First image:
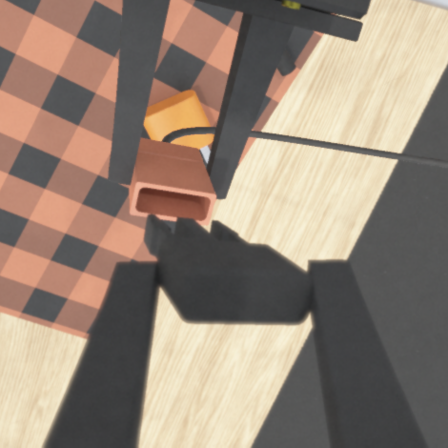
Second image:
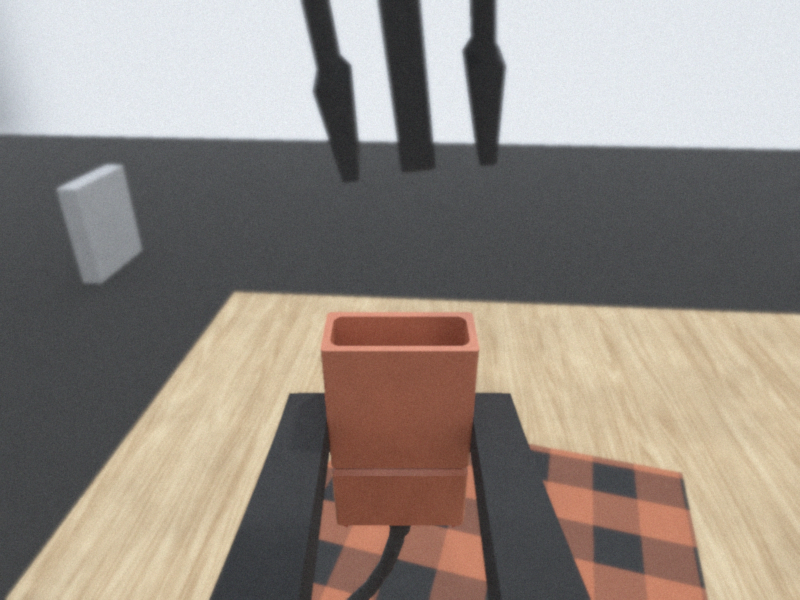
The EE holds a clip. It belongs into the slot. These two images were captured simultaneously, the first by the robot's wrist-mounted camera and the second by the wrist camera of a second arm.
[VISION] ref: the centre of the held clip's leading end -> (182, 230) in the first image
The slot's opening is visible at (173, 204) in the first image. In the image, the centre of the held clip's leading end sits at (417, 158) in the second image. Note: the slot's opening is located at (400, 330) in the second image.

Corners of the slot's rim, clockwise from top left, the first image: (139, 186), (211, 197), (205, 221), (134, 211)
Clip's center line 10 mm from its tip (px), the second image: (408, 74)
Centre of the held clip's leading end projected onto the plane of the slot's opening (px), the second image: (414, 358)
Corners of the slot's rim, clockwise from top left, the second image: (334, 316), (465, 316), (471, 346), (328, 346)
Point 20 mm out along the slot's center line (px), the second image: (400, 208)
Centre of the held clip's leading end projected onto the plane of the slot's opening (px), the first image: (171, 181)
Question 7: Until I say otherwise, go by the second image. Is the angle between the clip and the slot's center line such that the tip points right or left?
Right
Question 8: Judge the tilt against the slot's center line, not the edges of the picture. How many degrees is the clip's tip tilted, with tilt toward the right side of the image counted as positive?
6.8°
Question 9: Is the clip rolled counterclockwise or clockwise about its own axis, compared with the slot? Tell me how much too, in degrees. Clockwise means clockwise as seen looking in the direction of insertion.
0.7° counterclockwise
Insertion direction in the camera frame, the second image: [0.00, 0.85, 0.53]
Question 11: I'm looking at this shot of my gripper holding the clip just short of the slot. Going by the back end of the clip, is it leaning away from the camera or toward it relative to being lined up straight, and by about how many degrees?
Toward the camera, 14.1°
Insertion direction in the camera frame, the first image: [-0.19, -0.36, 0.91]
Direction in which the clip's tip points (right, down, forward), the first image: [-0.36, -0.15, 0.92]
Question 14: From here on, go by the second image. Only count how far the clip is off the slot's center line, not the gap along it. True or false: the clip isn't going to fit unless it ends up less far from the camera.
False
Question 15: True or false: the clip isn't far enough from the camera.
True
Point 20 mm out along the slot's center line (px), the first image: (180, 238)
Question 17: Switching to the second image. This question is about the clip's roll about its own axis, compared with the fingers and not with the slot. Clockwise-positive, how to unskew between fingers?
-11.2°
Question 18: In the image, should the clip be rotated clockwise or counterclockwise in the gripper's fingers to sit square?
counterclockwise
